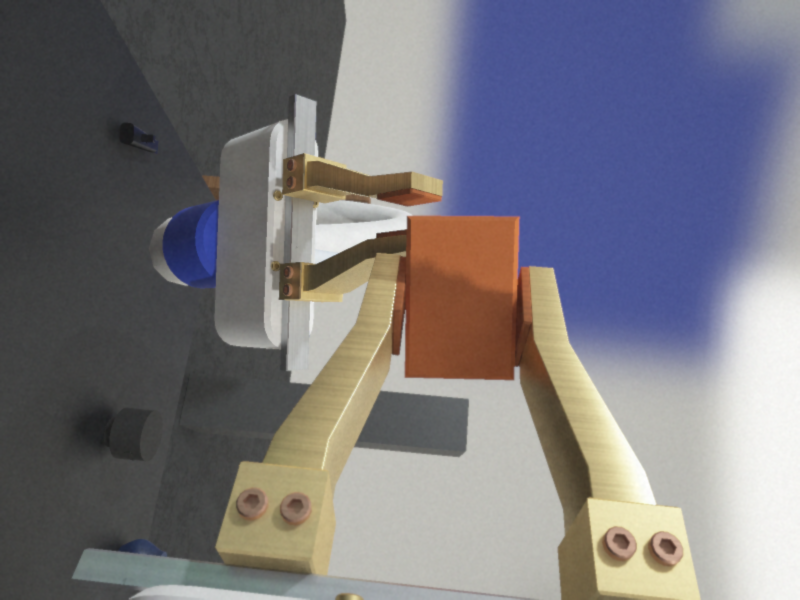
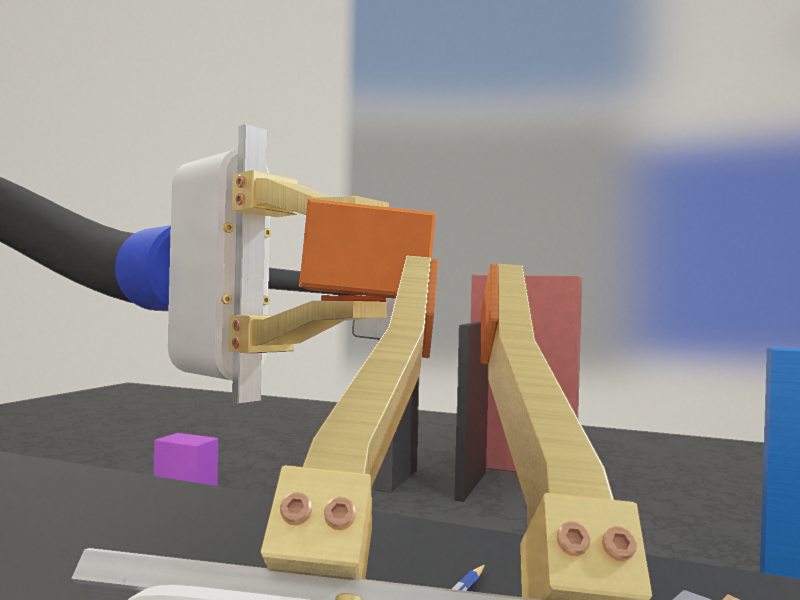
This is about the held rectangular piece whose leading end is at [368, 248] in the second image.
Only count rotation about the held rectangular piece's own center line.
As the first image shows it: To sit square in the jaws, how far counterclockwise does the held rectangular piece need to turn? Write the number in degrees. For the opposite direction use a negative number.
-4.2
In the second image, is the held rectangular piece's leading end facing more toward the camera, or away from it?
Toward
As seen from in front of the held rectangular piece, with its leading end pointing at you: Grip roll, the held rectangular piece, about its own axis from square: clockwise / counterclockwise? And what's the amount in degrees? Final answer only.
Clockwise, 4.2°
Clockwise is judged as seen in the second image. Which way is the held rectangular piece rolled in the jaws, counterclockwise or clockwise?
Clockwise
